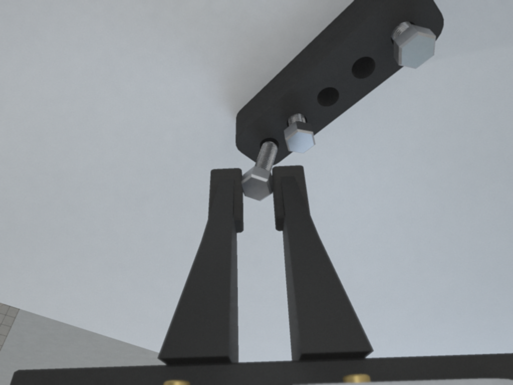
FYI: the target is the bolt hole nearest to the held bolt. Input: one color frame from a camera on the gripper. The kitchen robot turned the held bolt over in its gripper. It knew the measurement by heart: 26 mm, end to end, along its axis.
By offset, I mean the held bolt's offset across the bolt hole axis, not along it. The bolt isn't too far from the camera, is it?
No, it isn't.

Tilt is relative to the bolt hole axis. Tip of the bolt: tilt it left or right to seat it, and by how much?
Left by 12.4°

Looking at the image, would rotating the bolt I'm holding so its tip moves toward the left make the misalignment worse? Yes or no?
No

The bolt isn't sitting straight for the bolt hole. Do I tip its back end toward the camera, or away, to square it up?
Away

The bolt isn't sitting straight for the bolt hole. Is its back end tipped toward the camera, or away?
Toward

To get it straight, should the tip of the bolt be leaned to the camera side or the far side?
Lean it 10.1° to the camera side.
